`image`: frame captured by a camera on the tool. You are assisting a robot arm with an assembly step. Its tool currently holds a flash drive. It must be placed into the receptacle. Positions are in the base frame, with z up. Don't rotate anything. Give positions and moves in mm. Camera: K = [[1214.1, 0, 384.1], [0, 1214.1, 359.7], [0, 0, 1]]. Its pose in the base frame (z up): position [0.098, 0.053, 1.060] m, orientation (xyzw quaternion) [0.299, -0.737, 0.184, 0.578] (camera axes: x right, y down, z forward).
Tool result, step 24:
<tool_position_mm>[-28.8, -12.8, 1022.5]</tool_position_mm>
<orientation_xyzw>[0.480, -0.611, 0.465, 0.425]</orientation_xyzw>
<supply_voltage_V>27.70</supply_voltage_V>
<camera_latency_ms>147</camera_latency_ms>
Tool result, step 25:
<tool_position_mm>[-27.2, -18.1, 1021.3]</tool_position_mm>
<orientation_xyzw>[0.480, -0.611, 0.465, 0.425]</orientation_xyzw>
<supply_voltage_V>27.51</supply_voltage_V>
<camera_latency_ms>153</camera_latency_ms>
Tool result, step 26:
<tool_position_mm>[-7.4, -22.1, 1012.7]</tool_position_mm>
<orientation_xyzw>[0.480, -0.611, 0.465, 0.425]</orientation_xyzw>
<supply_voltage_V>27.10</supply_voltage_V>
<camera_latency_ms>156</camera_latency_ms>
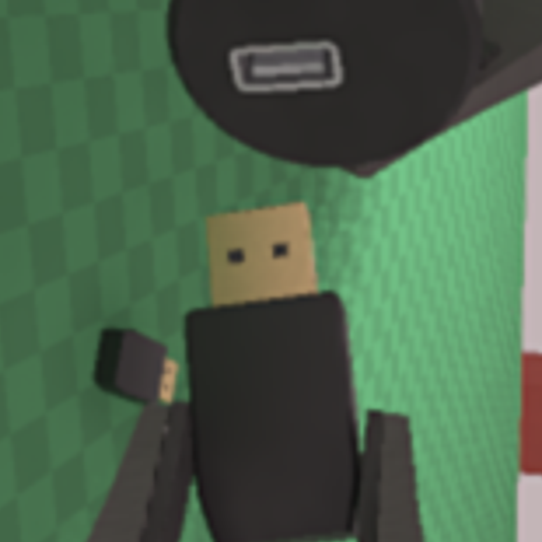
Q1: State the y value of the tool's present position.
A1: -22.1
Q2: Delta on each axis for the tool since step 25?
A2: [19.8, -4.0, -8.6]
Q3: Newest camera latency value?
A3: 156 ms
